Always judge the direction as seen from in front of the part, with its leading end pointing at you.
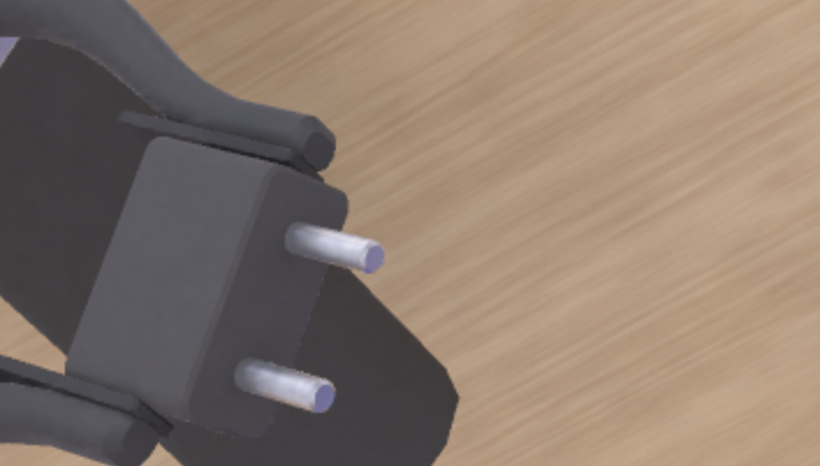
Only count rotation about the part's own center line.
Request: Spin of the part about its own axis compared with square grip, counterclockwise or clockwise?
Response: counterclockwise
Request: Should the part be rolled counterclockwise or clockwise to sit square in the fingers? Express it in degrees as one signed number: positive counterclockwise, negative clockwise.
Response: -15
